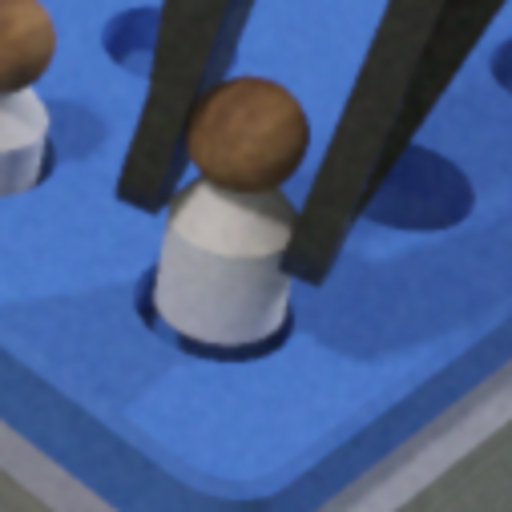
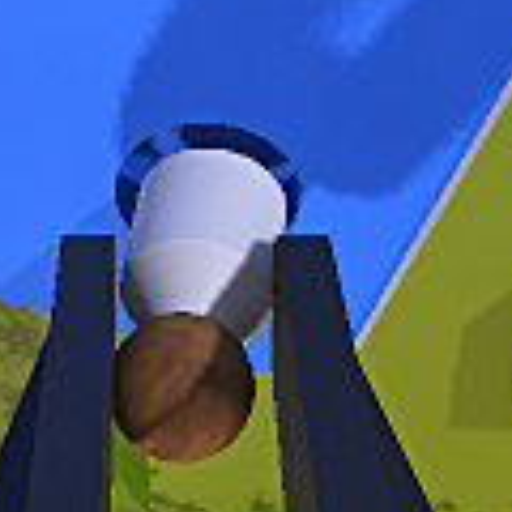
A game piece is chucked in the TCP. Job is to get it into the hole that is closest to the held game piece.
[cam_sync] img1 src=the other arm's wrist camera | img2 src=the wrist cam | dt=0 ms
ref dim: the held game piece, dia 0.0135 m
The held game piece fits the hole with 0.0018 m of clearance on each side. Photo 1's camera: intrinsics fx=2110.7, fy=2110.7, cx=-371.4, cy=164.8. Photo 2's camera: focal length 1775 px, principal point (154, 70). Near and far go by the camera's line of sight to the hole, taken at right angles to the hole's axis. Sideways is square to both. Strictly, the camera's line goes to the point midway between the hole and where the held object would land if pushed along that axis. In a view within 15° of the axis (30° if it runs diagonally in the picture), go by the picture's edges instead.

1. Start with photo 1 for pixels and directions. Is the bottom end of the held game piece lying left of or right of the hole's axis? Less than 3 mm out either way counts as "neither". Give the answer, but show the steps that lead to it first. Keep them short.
Leading end at (218, 305), hole at (213, 306)
Gap along the axis ≈ 0.6 mm
Pushed straight in, it lands at (217, 310)
Its miss has a component of 4.8 px right
Scale that way ≈ 9.58 px/mm
Offset = 4.8 / 9.58 = 0.5 mm
Answer: neither
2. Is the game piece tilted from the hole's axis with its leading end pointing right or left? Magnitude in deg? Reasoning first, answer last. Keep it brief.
Leading end at (218, 305)
20 mm back along its center line: (243, 157)
If it were straight, that would be at (258, 163)
The difference has a component of 15.5 px left
At about 10.15 px/mm, that's 15.5 / 10.15 = 1.5 mm
Its rear end leans asin(1.5 / 20) = 4° that way, so its leading end points right
Answer: Right, 4°
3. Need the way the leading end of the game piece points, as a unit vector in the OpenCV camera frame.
[0.04, 0.80, 0.60]
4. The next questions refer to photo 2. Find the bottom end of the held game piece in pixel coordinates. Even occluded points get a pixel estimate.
(213, 201)
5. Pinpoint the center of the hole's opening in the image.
(207, 194)
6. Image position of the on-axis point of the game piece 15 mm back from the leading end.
(193, 318)
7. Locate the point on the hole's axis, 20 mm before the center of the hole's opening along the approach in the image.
(198, 355)
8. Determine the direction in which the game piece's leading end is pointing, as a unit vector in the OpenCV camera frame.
[0.14, -0.60, 0.79]
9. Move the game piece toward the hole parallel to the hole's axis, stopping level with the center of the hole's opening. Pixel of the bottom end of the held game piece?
(213, 197)
